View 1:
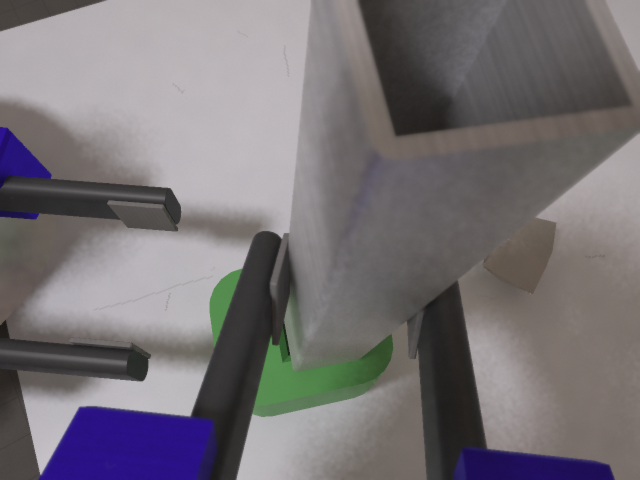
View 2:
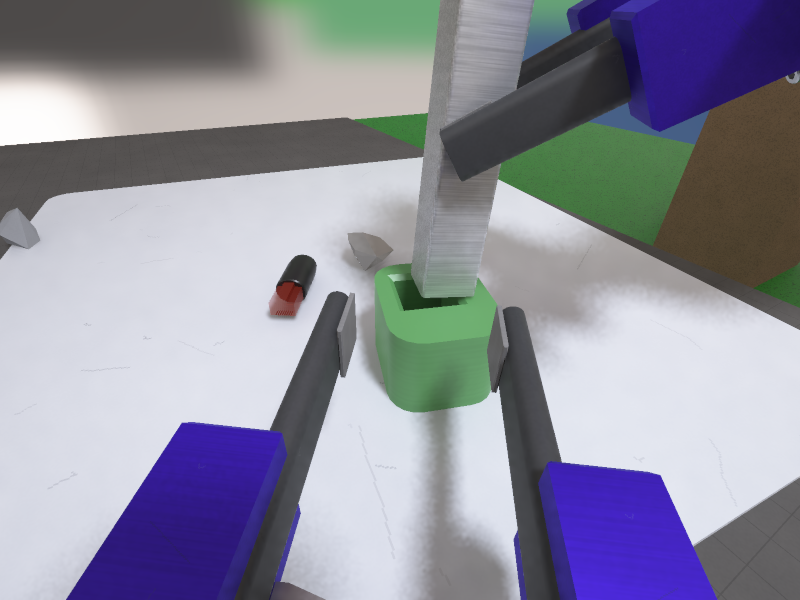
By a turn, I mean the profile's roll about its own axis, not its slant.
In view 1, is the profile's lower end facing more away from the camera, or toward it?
away
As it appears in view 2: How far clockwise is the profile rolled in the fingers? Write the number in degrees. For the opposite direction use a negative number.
-17.2
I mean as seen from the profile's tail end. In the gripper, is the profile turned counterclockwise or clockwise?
counterclockwise
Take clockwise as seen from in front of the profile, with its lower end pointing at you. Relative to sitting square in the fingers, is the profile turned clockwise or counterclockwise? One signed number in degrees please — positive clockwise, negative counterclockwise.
17.2
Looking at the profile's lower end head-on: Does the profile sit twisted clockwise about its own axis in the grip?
yes
